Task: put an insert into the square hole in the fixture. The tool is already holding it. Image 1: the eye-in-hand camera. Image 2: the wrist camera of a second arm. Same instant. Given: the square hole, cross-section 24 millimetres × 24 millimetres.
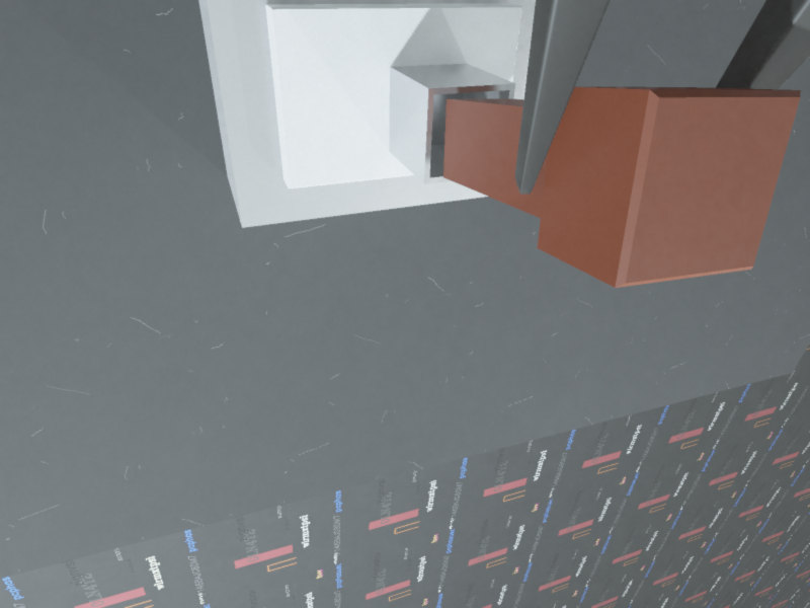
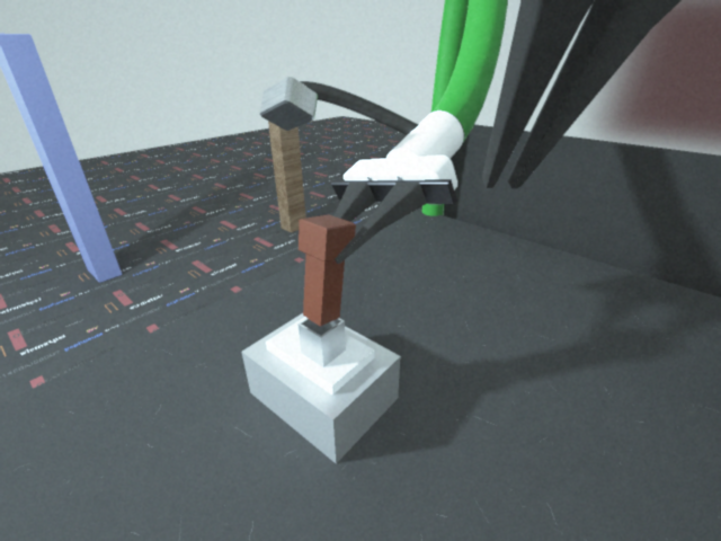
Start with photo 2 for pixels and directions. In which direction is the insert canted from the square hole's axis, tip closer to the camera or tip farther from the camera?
Closer
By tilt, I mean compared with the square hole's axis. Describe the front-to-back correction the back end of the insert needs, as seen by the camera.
Leaning toward the camera
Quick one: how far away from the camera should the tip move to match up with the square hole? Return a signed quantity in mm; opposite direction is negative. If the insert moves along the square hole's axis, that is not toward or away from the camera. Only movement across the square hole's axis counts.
-0.1
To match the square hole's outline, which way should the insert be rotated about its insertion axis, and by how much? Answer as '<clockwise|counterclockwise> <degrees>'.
counterclockwise 2.9
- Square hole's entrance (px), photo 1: (468, 135)
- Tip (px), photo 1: (478, 138)
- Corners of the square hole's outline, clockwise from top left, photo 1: (433, 94), (509, 90), (499, 170), (429, 178)
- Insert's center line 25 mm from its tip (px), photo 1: (524, 149)
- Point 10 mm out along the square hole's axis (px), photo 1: (484, 145)
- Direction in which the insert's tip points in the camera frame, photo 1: [-0.34, -0.37, 0.86]
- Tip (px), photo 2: (321, 316)
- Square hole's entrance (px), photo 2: (321, 322)
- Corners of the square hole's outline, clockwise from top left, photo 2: (300, 323), (321, 310), (341, 321), (321, 335)
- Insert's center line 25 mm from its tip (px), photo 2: (323, 289)
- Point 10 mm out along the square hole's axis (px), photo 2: (320, 312)
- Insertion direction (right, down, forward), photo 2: [0.00, 0.86, 0.50]
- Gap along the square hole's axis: 5.6 mm
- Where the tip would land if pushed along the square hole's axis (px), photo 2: (321, 322)
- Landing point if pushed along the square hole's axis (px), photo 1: (470, 133)
